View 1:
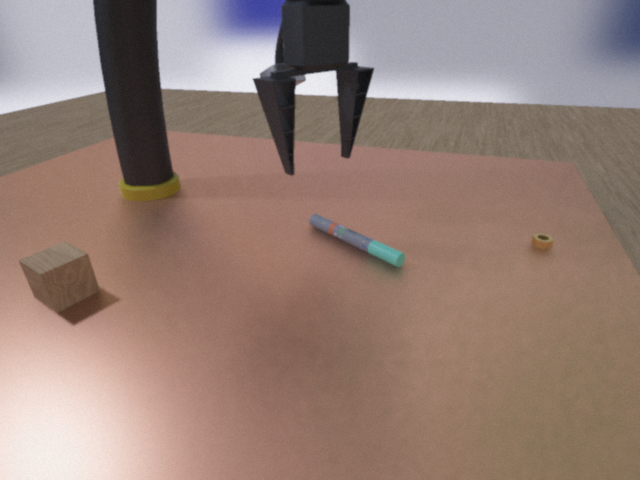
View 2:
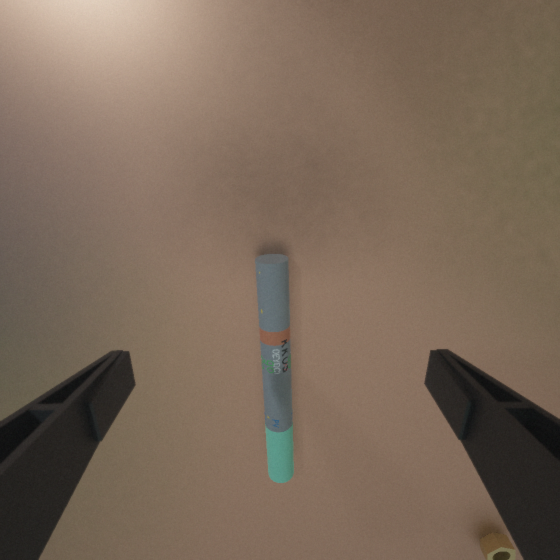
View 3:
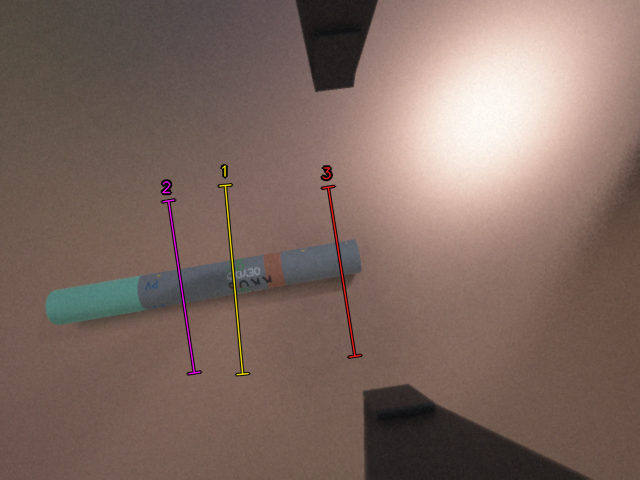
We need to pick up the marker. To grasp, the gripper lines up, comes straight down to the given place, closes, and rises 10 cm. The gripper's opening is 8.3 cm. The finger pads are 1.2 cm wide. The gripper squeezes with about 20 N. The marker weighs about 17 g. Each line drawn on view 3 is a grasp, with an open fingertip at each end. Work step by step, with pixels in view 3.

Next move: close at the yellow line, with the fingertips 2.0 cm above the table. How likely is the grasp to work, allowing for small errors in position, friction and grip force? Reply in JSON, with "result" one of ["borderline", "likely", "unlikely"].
Open fingertips: (225, 185) and (242, 374)
Way in: clear.
Between the pads: nothing. They close 0.4 cm short of it.
Answer: {"result": "unlikely"}
